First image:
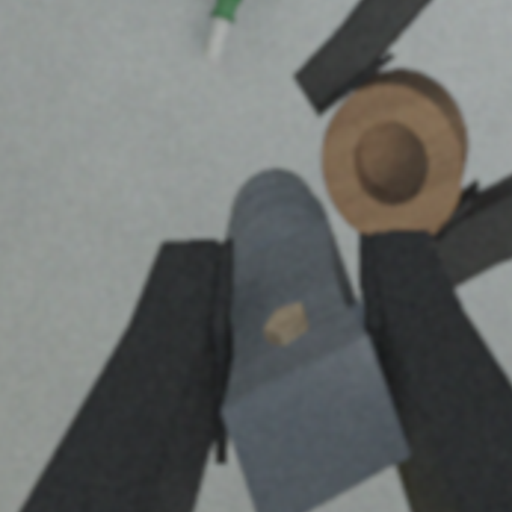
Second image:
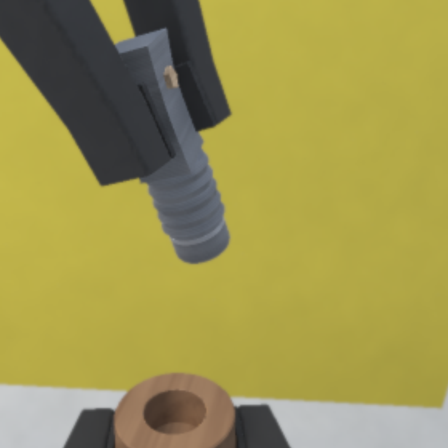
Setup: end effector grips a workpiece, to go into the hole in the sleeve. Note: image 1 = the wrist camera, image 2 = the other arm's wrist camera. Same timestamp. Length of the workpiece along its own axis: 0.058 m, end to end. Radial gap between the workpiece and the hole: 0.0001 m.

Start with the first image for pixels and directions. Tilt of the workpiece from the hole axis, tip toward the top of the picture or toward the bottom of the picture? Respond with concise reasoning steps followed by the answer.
Tip at (273, 214)
50 mm back along its center line: (307, 388)
If it were straight, that would be at (172, 332)
The difference has a component of 54.9 px toward the bottom of the picture
At about 9.72 px/mm, that's 54.9 / 9.72 = 5.6 mm
Its rear end leans asin(5.6 / 50) = 6° that way, so its tip points toward the top of the picture
So: Up
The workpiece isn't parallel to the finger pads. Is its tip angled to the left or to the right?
Left
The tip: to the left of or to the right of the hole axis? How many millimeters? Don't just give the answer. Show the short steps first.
Tip at (273, 214), hole at (390, 162)
Gap along the axis ≈ 36.8 mm
Pushed straight in, it lands at (317, 163)
Its miss has a component of 73.6 px to the left
Scale that way ≈ 4.66 px/mm
Offset = 73.6 / 4.66 = 15.8 mm
So: 15.8 mm left
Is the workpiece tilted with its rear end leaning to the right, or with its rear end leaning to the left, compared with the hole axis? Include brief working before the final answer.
Tip at (273, 214)
50 mm back along its center line: (307, 388)
If it were straight, that would be at (172, 332)
The difference has a component of 130.0 px to the right
At about 7.83 px/mm, that's 130.0 / 7.83 = 16.6 mm
Its rear end leans asin(16.6 / 50) = 19° that way, so its tip points to the left
So: Right
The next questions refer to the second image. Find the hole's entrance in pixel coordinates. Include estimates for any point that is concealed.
(174, 410)
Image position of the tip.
(203, 245)
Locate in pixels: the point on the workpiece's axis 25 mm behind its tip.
(175, 165)
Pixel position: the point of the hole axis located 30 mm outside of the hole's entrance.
(172, 294)
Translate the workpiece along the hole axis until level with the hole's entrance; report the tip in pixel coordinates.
(206, 374)
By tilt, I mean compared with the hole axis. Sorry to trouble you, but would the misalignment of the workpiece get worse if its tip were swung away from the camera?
Yes
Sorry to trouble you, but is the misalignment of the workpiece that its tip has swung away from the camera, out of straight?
Yes
